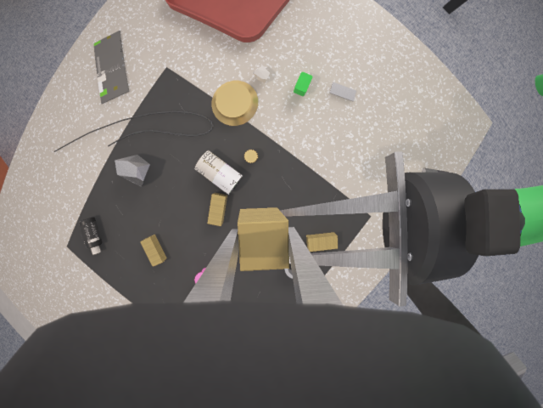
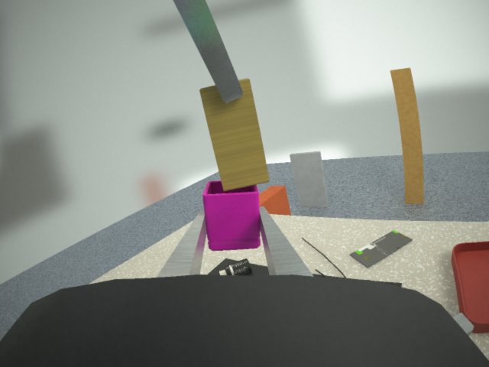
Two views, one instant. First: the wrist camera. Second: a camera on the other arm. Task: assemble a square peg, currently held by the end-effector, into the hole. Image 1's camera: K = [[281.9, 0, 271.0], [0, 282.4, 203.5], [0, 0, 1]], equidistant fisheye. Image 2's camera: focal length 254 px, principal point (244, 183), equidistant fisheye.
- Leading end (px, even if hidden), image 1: (259, 226)
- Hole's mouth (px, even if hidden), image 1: (262, 238)
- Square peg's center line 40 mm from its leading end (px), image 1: (263, 244)
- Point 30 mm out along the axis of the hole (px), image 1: (260, 243)
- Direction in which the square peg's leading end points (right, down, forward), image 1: [-0.08, -0.11, 0.99]
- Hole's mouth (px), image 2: (230, 186)
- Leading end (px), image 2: (245, 179)
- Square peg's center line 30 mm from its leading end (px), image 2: (231, 115)
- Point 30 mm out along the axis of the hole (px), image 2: (226, 119)
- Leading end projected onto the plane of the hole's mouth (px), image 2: (245, 184)
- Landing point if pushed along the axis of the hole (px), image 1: (259, 226)
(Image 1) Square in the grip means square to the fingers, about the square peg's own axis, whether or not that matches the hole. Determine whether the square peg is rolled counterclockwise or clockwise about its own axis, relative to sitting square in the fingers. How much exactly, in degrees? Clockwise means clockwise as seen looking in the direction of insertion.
0 deg
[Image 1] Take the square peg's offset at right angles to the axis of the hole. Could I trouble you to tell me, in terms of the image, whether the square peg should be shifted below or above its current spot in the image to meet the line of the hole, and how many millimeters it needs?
Below, 7 mm
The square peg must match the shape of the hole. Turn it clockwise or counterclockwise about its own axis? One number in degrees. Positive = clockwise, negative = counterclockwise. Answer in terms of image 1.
0
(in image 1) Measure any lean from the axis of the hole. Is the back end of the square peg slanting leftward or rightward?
It slants rightward.
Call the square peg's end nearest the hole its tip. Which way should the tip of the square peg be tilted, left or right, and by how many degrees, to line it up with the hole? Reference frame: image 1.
Right, 5 degrees
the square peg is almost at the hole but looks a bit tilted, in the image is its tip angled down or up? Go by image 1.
its tip is angled up.
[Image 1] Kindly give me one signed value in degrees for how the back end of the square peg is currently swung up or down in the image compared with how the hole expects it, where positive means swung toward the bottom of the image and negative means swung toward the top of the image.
+9°
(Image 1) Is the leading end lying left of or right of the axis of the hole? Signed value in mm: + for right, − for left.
-2
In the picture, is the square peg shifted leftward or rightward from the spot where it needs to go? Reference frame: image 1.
It's shifted leftward.
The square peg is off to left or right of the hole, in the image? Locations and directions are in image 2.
Right
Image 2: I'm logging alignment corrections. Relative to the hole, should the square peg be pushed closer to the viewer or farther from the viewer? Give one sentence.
It should be pushed closer to the viewer.
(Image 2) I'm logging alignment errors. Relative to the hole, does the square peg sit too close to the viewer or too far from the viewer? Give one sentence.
It sits too far from the viewer.
